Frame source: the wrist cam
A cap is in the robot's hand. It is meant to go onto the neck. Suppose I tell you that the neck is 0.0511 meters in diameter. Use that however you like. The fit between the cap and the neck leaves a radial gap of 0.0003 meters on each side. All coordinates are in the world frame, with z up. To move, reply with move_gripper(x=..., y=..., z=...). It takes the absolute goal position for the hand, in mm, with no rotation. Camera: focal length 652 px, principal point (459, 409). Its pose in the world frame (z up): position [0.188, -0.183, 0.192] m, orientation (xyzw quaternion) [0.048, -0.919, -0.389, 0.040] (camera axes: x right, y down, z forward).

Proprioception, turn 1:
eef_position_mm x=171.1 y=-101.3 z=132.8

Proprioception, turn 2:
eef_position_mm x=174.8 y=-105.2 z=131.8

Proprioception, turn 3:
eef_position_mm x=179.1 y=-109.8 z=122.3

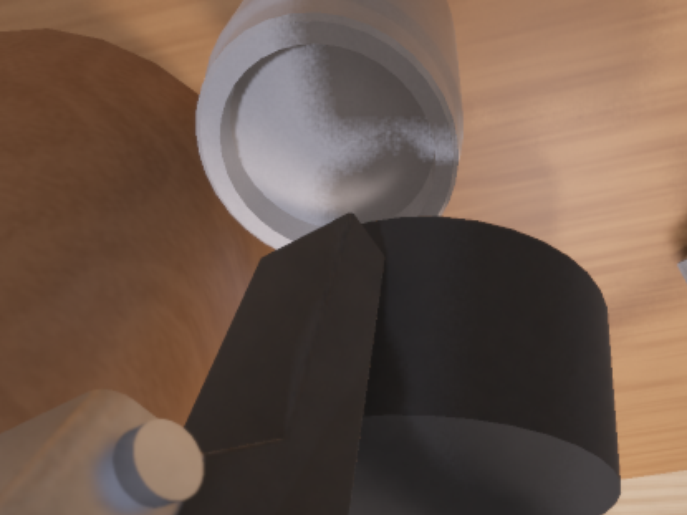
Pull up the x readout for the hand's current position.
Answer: 179.1
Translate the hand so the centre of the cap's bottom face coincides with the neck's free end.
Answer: move_gripper(x=201.2, y=-117.7, z=81.1)
